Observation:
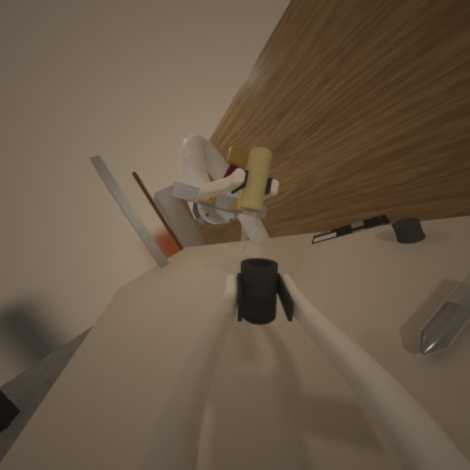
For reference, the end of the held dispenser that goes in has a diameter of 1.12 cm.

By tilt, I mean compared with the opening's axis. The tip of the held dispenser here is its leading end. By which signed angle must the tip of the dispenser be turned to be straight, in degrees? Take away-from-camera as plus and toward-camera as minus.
+10°

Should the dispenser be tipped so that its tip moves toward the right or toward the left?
Its tip should move toward the right.

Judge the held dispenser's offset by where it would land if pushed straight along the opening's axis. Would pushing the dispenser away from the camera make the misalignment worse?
Yes

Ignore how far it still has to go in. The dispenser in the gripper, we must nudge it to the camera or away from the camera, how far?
To the camera, 16.4 mm.

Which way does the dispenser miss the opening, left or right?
left
